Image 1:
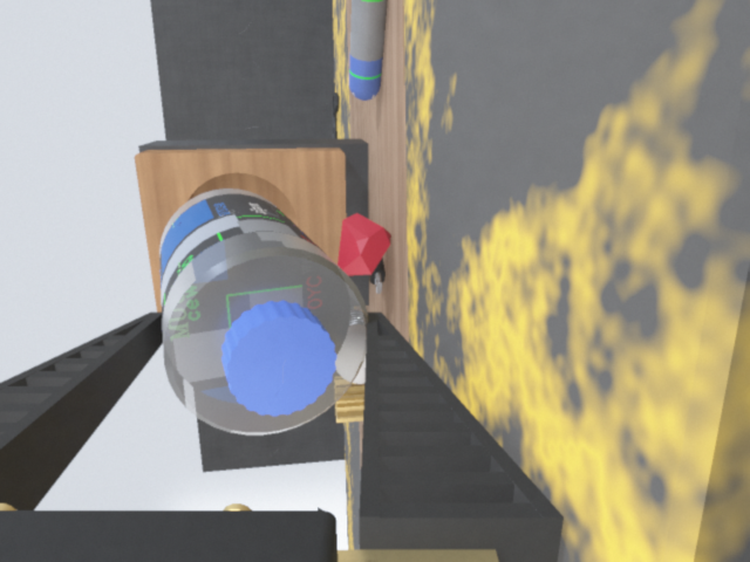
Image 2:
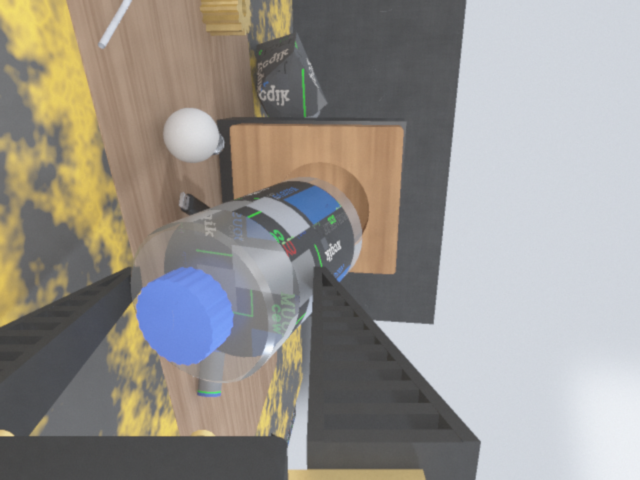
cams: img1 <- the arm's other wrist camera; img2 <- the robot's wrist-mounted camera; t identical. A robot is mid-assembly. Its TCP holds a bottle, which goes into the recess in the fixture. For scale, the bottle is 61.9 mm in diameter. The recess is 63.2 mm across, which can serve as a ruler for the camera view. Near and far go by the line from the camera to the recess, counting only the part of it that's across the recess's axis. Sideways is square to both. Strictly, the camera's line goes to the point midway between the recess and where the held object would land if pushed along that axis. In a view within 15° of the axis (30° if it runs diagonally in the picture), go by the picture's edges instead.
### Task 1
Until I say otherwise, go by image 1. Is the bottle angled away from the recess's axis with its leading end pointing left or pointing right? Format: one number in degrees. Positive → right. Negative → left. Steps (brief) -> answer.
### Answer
Leading end at [230, 253]
50 mm back along its center line: [247, 289]
If it were straight, that would be at [214, 290]
The difference has a component of 32.0 px right
At about 2.67 px/mm, that's 32.0 / 2.67 = 12.0 mm
Its back end leans asin(12.0 / 50) = 14° that way, so its leading end points left
Final answer: -14

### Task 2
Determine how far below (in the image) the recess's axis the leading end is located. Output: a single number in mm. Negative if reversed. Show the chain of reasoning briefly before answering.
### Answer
Leading end at [230, 253], recess at [240, 230]
Gap along the axis ≈ 46.3 mm
Pushed straight in, it lands at [240, 230]
Its miss has a component of 0.2 px up in the image
Scale that way ≈ 1.77 px/mm
Offset = 0.2 / 1.77 = 0.1 mm
Final answer: -0.1
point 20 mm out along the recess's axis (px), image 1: [236, 239]
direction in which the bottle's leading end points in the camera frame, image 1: [-0.37, -0.32, 0.87]
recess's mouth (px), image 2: [320, 210]
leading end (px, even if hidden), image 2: [309, 231]
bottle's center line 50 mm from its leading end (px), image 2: [267, 260]
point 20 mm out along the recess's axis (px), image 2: [316, 218]
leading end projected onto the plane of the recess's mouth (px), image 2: [321, 210]
